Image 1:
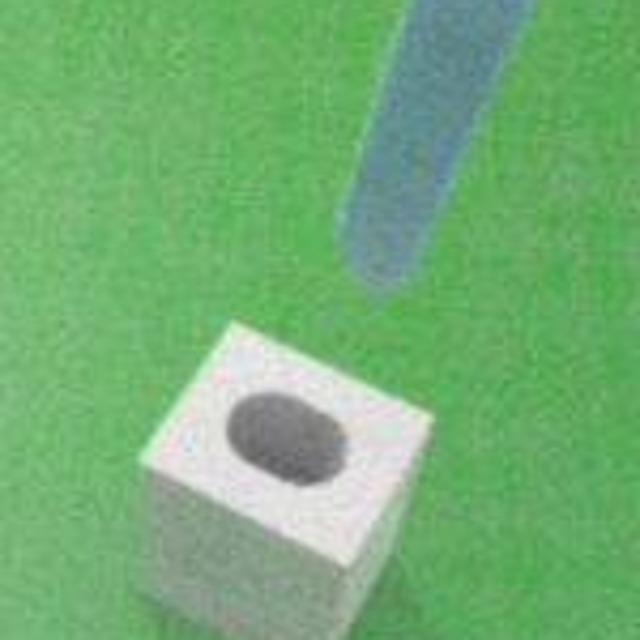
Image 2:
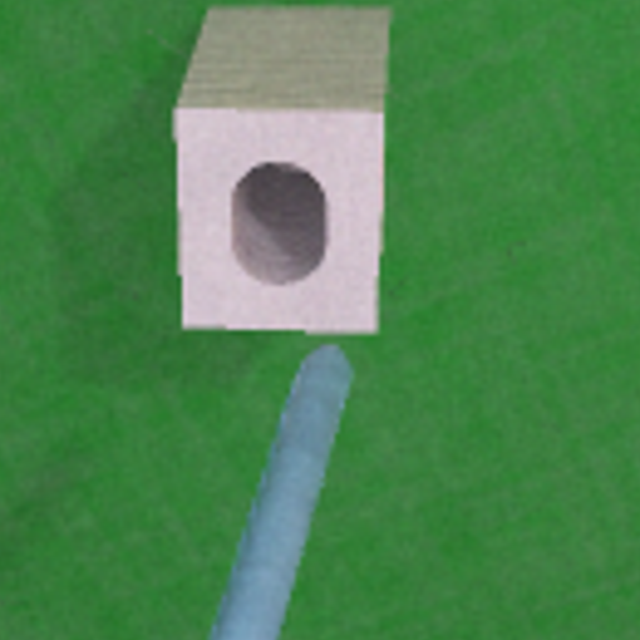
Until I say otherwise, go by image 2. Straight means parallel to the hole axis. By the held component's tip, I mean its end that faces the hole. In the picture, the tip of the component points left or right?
right
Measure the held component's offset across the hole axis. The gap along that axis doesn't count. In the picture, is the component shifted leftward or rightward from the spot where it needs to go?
It's shifted rightward.
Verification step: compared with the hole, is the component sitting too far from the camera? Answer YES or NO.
YES
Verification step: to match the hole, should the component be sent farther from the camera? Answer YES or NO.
NO
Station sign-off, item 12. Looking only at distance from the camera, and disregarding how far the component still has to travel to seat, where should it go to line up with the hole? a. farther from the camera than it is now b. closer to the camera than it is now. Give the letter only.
b
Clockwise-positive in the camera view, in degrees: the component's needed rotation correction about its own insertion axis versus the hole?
-19°
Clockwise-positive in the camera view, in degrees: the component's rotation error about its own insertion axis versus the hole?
19°
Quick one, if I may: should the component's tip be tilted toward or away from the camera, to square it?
Away
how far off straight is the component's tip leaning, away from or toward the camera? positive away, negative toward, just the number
-7°
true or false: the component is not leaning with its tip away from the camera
true
